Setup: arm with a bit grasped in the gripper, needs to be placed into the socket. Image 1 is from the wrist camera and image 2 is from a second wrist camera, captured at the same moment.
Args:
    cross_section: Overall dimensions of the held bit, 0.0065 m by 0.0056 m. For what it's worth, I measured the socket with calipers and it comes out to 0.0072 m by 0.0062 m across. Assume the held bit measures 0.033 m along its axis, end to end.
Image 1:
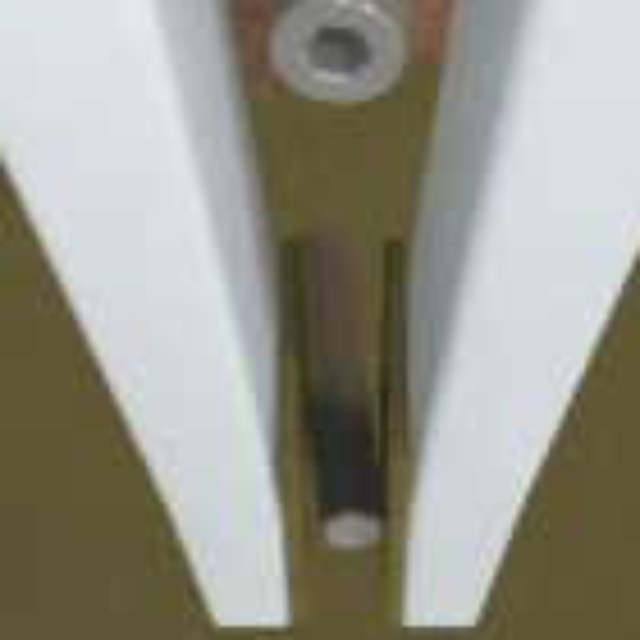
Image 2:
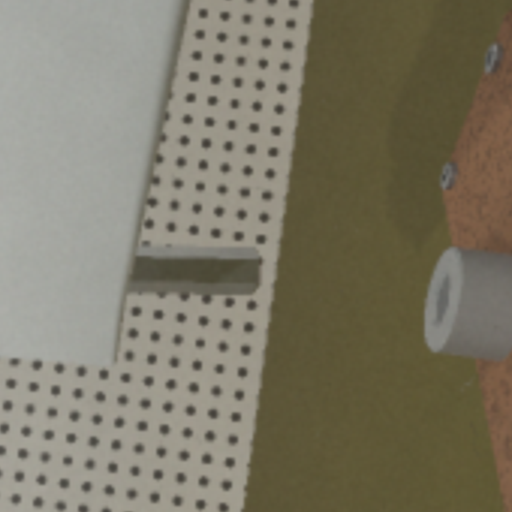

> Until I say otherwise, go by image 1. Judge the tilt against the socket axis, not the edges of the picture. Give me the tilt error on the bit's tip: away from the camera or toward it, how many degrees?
Away from the camera, 4°

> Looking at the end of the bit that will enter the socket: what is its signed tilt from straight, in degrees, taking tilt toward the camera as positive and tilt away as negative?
-4°

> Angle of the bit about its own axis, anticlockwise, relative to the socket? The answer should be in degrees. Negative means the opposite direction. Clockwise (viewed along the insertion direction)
-21

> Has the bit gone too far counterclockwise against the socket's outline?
No

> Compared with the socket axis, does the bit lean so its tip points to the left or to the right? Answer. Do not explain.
Left

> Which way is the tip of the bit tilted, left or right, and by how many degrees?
Left, 9 degrees
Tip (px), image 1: [317, 246]
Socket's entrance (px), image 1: [336, 54]
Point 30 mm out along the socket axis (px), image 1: [315, 290]
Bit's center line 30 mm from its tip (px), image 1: [350, 504]
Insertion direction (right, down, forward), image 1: [0.06, -0.92, 0.39]
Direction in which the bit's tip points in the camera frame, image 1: [-0.11, -0.89, 0.44]
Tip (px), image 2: [256, 271]
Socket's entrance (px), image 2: [440, 299]
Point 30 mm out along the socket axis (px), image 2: [218, 268]
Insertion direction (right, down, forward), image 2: [0.99, 0.15, -0.07]
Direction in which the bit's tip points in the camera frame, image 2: [1.00, 0.02, 0.05]
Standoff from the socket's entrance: 25 mm
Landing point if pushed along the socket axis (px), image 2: [440, 297]
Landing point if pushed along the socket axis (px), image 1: [334, 53]

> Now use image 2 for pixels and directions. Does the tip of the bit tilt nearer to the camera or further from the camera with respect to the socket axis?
Further
